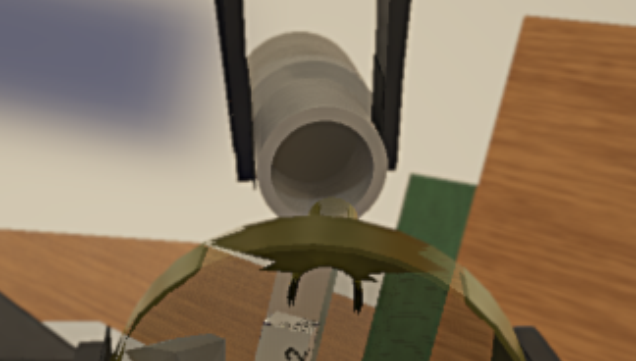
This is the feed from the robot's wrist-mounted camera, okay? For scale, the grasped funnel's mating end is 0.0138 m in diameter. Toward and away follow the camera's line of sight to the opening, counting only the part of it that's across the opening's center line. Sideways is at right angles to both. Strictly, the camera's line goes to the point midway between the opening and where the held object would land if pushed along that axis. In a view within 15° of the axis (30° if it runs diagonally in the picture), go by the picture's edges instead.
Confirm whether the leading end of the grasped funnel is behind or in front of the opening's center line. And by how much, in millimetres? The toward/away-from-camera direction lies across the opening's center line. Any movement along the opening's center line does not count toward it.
behind, 4.7 mm

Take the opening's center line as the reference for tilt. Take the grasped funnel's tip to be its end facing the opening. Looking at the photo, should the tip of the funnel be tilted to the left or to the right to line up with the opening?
To the left.

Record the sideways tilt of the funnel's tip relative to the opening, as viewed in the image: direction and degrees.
Right, 8°

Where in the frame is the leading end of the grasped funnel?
(332, 221)

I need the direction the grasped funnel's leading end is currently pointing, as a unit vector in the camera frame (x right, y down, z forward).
[0.17, -0.45, 0.88]

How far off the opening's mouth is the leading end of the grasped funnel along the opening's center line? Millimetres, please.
19.4 mm

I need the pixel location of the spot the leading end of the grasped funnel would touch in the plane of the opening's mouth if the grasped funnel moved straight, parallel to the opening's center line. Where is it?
(322, 191)
